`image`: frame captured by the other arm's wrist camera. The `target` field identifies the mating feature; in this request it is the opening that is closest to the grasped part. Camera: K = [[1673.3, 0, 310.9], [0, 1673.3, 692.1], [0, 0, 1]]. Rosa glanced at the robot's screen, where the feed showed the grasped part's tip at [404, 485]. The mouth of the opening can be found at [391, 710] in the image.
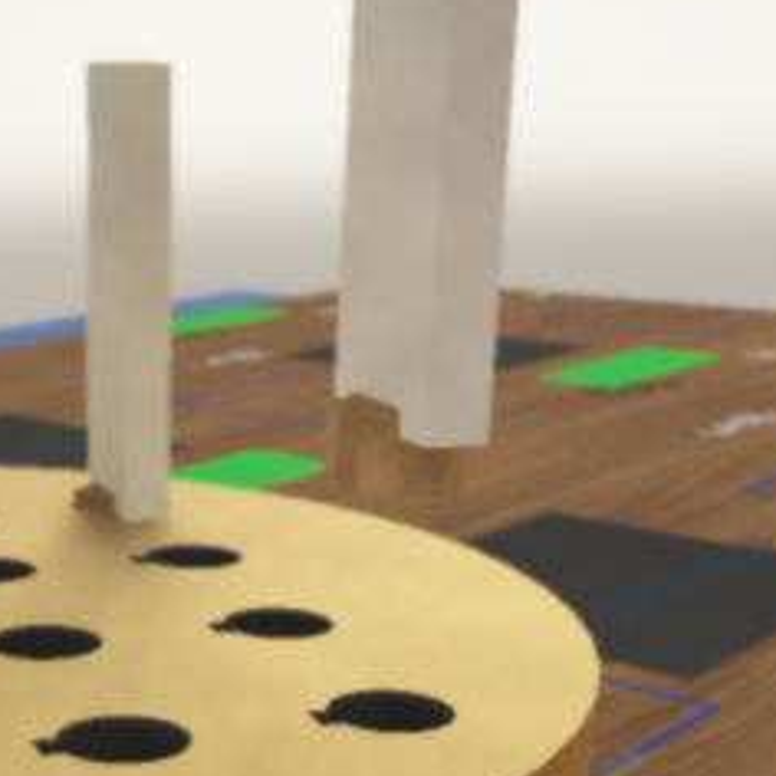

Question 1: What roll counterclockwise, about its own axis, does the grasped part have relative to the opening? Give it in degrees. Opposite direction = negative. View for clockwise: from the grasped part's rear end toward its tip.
0.0
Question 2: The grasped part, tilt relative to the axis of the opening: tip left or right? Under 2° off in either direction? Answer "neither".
neither
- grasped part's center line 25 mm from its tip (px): [416, 259]
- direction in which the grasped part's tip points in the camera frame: [-0.04, 0.94, 0.33]
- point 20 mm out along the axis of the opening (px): [400, 547]
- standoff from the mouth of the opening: 27.2 mm
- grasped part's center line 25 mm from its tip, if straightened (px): [417, 259]
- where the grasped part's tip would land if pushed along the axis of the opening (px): [391, 710]
